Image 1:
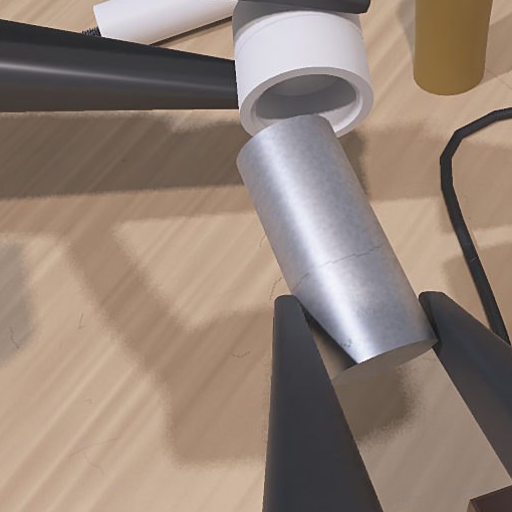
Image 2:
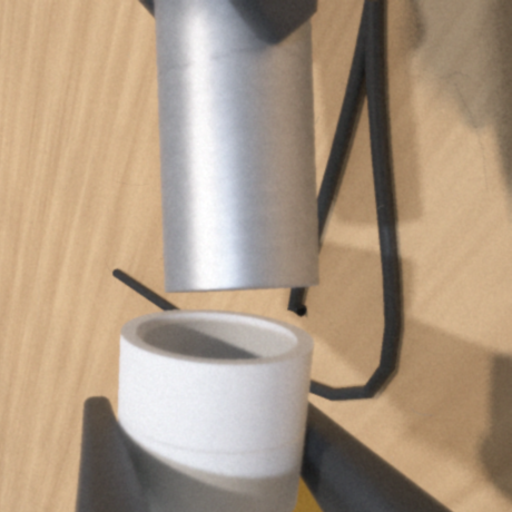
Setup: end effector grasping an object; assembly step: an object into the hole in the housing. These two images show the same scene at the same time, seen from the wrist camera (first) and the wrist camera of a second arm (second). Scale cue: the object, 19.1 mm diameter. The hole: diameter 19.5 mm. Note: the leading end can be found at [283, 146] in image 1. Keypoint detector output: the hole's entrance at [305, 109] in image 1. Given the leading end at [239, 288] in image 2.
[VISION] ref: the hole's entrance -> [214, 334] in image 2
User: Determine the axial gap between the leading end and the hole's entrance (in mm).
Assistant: 8
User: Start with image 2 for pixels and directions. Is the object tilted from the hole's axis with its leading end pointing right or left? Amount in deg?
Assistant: 6° right
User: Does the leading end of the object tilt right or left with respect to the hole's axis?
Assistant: right
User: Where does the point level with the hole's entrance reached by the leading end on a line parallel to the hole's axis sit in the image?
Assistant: [235, 344]
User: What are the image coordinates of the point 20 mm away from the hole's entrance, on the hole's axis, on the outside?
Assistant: [224, 189]
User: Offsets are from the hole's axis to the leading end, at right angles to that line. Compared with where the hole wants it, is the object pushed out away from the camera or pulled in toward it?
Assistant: Pulled in
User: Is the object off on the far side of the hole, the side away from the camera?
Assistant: No
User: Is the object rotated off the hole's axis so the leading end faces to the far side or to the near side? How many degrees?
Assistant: 15° to the near side
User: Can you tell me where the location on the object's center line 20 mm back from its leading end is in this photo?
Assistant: [234, 134]
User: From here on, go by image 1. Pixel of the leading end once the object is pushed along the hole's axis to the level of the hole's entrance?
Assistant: [279, 113]
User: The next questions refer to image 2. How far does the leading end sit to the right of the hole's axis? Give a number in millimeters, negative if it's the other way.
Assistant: 3
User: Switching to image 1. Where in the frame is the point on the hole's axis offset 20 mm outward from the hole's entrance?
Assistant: [318, 200]
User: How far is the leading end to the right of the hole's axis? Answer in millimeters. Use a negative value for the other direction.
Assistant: -5
